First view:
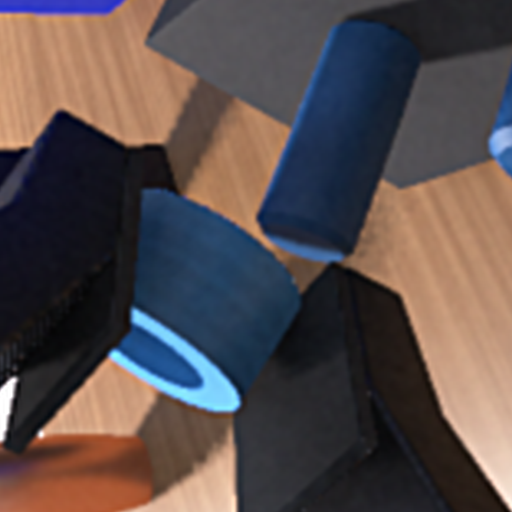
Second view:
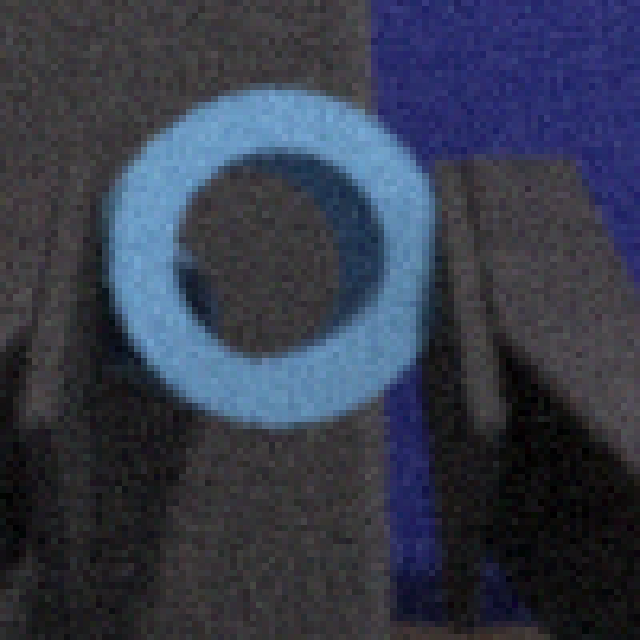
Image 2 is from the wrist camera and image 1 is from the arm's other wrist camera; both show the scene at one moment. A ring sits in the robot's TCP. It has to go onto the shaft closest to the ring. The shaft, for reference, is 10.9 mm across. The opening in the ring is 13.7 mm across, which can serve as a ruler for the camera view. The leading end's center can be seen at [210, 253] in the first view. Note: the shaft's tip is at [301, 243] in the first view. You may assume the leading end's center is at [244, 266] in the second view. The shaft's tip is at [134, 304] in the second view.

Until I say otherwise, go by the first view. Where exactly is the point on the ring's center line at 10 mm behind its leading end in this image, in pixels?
[157, 331]

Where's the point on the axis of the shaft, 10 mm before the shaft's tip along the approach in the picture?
[266, 330]

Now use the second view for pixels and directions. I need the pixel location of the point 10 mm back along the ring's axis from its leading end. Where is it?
[273, 258]

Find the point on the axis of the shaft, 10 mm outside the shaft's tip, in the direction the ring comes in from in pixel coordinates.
[123, 294]

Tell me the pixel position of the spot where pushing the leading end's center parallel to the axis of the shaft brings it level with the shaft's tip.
[244, 271]

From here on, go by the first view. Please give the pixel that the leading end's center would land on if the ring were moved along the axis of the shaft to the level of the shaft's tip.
[227, 212]

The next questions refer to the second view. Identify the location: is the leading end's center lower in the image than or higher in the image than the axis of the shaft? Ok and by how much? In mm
Higher, 2.4 mm

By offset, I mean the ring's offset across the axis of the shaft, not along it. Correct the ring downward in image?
Yes

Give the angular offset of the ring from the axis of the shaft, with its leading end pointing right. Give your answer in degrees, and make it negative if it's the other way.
-11

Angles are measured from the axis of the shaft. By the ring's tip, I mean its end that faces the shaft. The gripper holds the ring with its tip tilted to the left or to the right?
The tip is tilted to the left.

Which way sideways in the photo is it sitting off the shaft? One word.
right

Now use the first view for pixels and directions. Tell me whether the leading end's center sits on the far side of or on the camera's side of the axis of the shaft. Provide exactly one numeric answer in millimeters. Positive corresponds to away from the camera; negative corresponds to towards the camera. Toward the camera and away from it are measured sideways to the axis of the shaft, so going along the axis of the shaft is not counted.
-0.7
